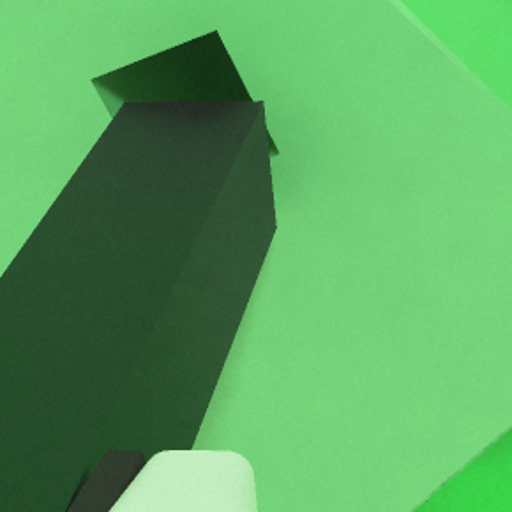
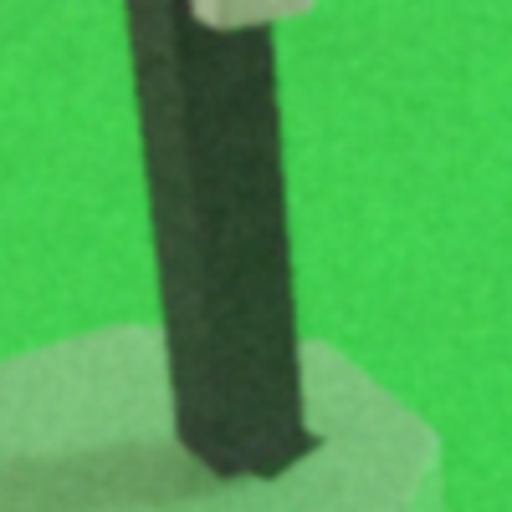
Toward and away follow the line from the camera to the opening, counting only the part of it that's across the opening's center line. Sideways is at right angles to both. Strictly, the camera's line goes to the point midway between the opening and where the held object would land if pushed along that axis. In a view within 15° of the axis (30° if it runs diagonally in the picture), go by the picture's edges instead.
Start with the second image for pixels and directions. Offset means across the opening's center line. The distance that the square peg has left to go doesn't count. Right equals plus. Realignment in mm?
3 mm
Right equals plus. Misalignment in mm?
-3 mm
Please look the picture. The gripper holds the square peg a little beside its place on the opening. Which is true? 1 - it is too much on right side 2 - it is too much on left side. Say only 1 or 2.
2
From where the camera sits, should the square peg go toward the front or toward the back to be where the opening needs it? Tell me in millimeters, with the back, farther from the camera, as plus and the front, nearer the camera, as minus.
+3 mm
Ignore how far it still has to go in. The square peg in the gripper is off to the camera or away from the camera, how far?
To the camera, 3 mm.
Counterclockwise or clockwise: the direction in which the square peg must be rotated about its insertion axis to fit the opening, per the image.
counterclockwise
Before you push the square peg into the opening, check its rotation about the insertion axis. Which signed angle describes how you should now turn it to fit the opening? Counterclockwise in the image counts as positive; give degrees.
+21°
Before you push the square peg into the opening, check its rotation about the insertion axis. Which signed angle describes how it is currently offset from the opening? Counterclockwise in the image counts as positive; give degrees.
-21°
